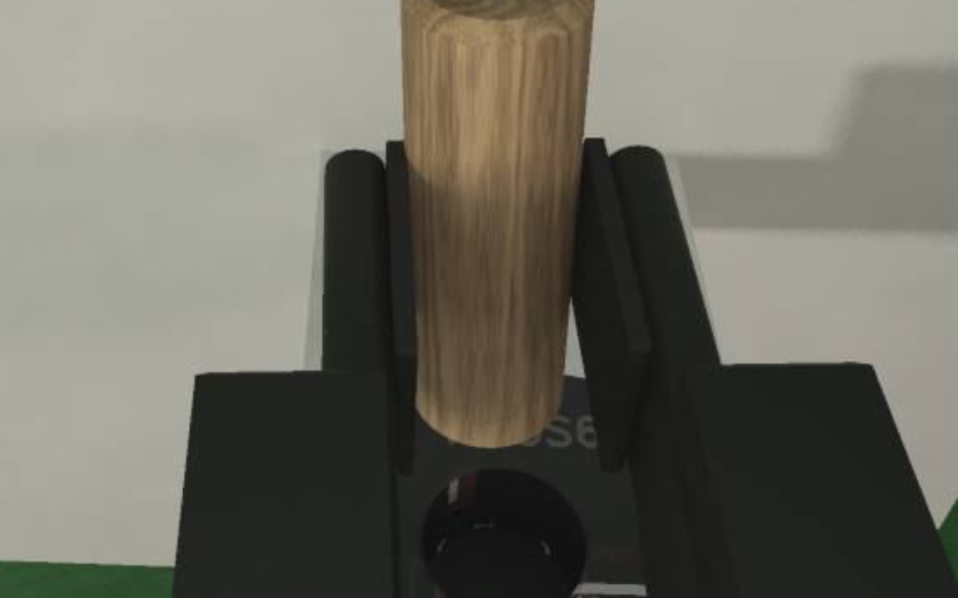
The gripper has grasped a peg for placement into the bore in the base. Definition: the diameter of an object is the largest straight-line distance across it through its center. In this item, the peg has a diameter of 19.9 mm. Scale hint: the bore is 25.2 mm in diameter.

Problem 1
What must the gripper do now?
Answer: Swing the peg's rear end 3° to the right and 5° nearer to the camera, pivoting on its tip. Shift the peg 5 mm to the right. Then guide it straight in.
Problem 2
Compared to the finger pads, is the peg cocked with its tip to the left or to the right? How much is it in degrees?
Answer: 2° right
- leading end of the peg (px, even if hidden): (486, 395)
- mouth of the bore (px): (504, 539)
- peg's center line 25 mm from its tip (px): (489, 258)
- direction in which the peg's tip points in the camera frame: [0.04, 0.81, 0.59]
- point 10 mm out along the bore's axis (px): (508, 504)
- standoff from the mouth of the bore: 38 mm
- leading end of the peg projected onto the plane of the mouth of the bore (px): (471, 541)
